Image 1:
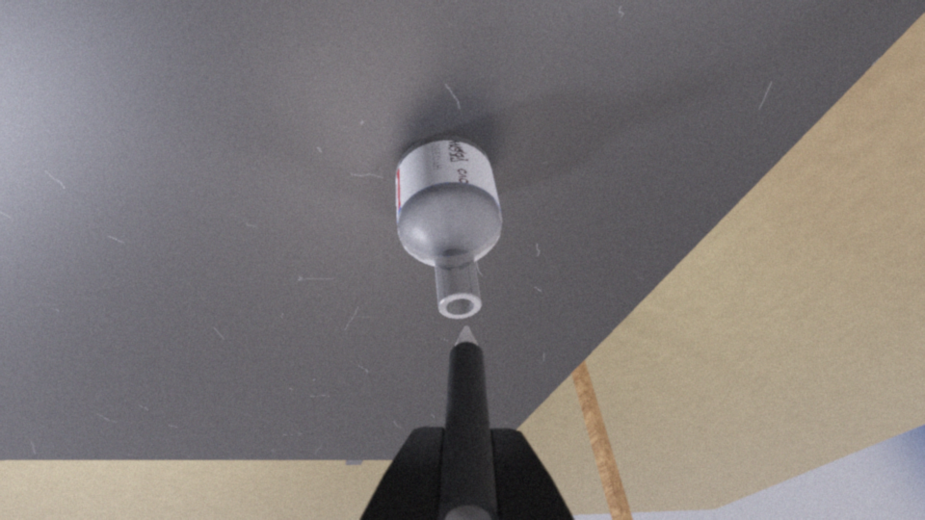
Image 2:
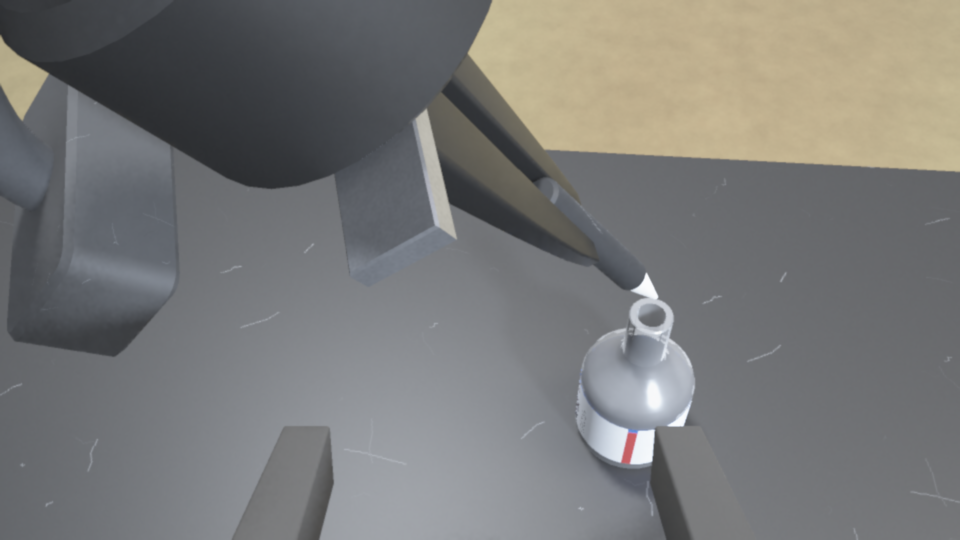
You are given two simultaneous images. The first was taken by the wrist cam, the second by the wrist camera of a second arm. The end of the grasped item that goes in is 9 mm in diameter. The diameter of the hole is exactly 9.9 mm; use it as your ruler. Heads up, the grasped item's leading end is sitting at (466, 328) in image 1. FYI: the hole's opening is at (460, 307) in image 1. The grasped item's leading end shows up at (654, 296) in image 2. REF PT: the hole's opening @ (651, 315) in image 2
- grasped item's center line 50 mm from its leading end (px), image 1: (467, 417)
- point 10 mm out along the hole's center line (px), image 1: (463, 331)
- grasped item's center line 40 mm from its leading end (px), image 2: (604, 251)
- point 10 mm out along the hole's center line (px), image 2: (655, 297)
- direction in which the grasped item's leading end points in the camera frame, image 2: [0.52, 0.36, 0.77]
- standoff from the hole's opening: 8.4 mm
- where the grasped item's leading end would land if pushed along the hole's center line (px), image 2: (651, 311)
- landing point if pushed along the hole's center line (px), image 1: (463, 307)
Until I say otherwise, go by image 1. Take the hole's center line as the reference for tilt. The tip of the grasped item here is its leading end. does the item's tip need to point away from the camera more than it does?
no
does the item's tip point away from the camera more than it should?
yes
